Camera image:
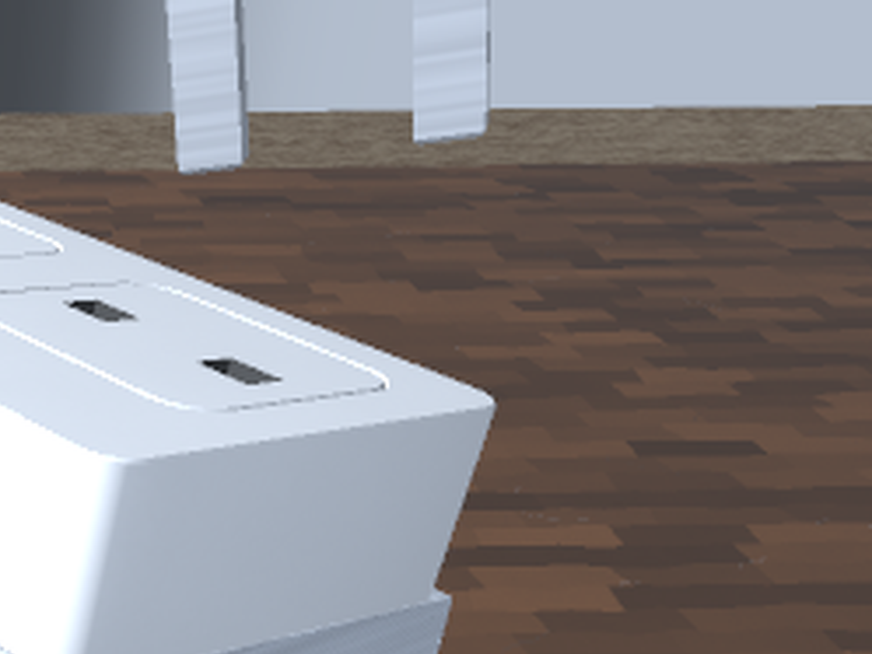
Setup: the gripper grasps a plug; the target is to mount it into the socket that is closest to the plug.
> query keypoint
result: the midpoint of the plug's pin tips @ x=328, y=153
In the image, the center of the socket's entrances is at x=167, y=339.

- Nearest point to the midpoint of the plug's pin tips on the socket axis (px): x=214, y=126

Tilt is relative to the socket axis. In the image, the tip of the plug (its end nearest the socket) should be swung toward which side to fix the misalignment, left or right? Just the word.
left

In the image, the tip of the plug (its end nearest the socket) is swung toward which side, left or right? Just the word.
right
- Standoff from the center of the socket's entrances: 22 mm

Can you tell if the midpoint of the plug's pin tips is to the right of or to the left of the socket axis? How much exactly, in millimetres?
Right, 11 mm
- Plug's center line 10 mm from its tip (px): x=326, y=41

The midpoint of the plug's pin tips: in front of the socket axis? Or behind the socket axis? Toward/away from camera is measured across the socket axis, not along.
In front

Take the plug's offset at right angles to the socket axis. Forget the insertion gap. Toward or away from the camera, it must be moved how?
Away from the camera
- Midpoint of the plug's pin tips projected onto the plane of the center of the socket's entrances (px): x=270, y=373

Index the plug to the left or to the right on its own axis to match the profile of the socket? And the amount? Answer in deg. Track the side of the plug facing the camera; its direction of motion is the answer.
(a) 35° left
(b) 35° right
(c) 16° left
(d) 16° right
a
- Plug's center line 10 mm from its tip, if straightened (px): x=358, y=40

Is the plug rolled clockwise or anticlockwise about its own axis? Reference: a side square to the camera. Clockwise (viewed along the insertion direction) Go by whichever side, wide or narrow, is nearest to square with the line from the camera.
Clockwise
